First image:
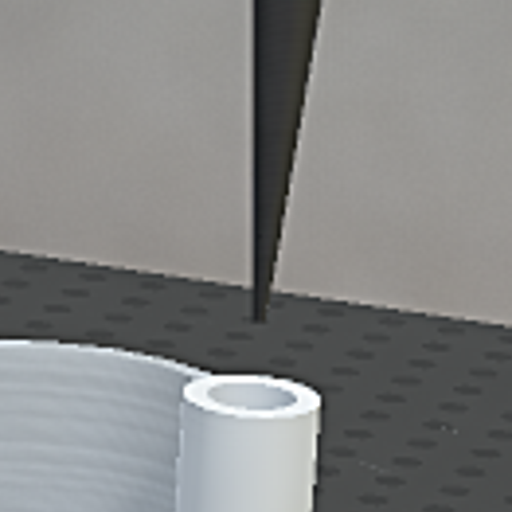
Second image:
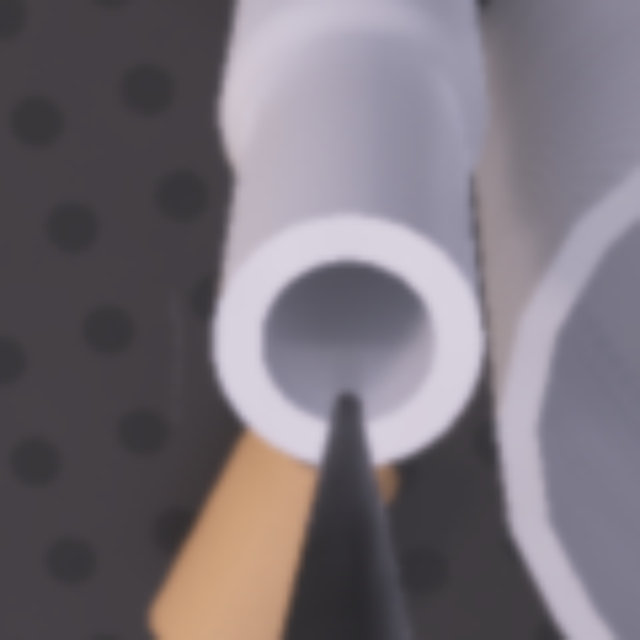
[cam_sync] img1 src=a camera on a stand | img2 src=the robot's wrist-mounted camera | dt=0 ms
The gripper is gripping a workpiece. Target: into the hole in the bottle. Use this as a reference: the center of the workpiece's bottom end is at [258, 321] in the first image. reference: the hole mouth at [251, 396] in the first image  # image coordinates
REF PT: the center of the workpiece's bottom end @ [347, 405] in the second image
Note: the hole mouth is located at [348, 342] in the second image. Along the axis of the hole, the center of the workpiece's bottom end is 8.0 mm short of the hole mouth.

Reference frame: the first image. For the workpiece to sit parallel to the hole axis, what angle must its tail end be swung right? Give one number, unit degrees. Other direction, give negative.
-1

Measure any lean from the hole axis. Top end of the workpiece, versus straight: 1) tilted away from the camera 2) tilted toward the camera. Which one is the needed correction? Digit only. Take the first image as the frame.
2

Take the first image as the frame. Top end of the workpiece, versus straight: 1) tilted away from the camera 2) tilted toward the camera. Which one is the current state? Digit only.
1

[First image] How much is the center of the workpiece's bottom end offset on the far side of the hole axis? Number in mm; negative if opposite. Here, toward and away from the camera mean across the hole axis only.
0

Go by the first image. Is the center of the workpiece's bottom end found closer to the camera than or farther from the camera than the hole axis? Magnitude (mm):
0 mm
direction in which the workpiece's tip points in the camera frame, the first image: [-0.11, 0.95, 0.30]
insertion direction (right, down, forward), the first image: [-0.09, 0.94, 0.33]
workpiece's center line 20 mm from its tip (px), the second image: [345, 591]
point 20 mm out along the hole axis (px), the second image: [344, 496]
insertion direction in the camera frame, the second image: [0.00, -0.27, 0.96]
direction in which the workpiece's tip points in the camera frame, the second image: [0.00, -0.31, 0.95]
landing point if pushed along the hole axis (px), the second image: [348, 348]
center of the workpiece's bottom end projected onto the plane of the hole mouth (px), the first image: [253, 395]

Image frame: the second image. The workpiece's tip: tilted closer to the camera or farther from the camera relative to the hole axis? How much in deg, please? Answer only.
closer, 2 degrees

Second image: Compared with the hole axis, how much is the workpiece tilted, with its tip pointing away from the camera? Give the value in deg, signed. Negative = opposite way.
-2
